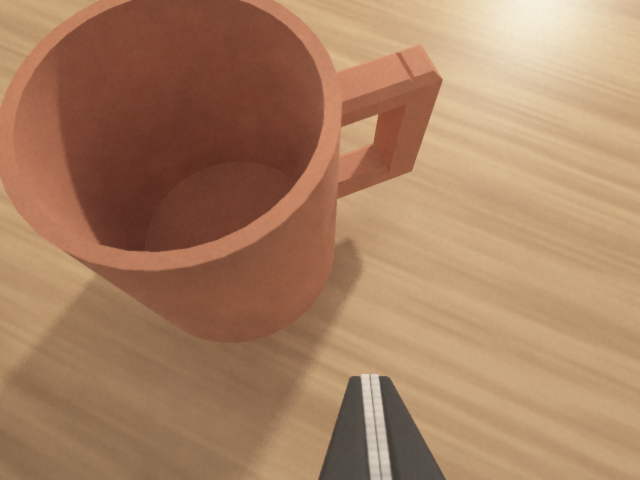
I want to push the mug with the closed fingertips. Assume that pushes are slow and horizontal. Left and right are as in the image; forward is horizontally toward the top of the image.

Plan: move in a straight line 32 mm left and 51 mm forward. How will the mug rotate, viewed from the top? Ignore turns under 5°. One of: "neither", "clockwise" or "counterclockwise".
neither
